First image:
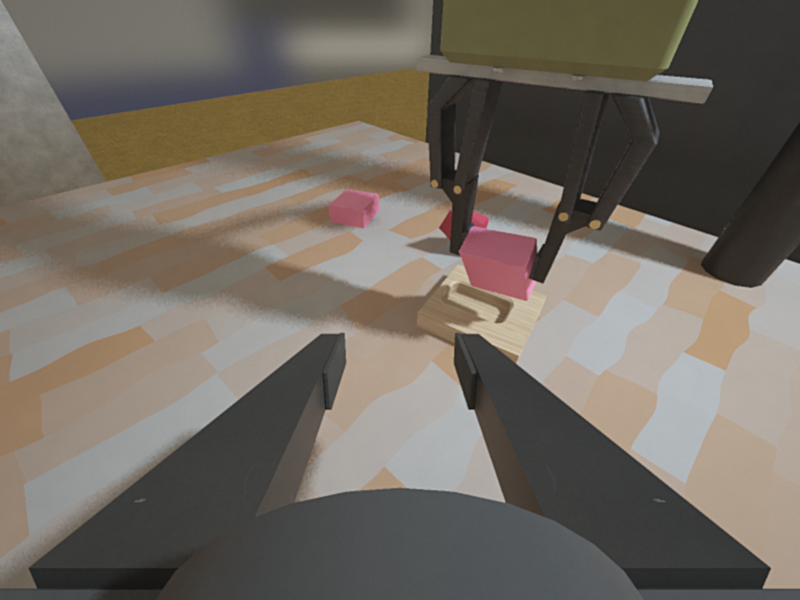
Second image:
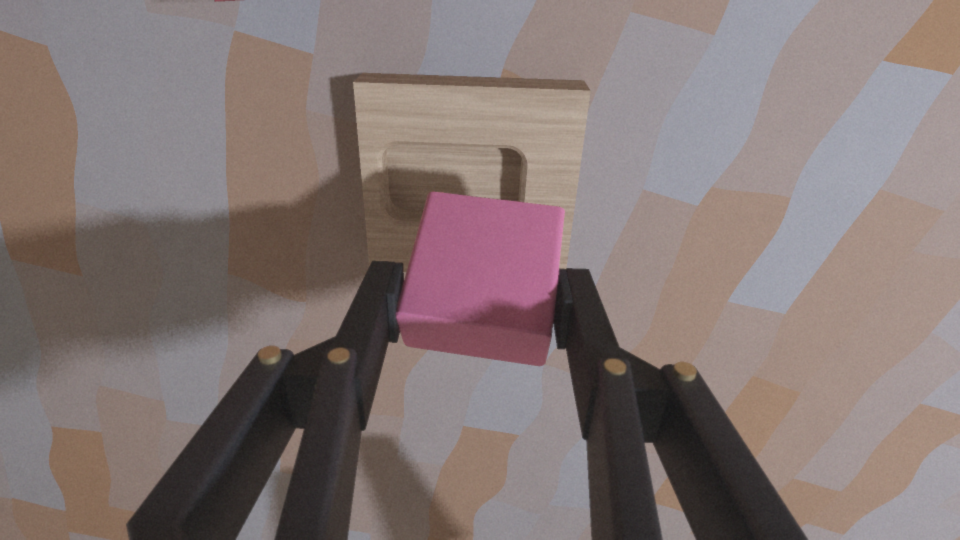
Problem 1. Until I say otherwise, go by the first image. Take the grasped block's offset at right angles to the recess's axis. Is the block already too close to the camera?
Yes

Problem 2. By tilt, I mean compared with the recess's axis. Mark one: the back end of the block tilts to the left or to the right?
left

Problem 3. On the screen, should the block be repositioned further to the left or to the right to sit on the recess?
It should be repositioned further to the left.

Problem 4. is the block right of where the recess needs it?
yes

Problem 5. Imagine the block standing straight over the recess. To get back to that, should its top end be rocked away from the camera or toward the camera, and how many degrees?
Away from the camera, 25 degrees.

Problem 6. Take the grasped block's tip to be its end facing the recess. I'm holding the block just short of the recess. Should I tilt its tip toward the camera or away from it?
Toward the camera.

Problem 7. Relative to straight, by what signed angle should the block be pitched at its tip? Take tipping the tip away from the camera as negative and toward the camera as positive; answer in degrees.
+25°
